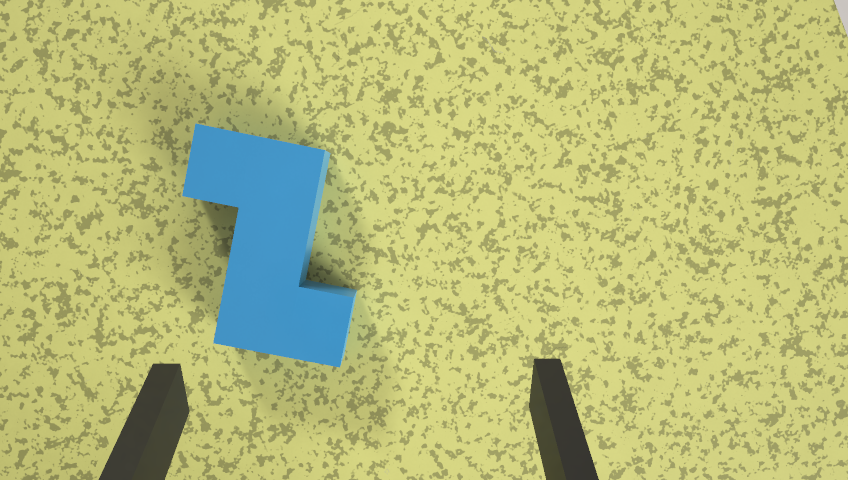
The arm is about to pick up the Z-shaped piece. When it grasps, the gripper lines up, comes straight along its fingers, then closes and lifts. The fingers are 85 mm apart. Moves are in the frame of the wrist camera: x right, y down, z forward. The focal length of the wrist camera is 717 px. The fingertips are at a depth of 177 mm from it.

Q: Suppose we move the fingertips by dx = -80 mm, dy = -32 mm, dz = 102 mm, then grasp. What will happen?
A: A finger hits the Z-shaped piece on the way in.
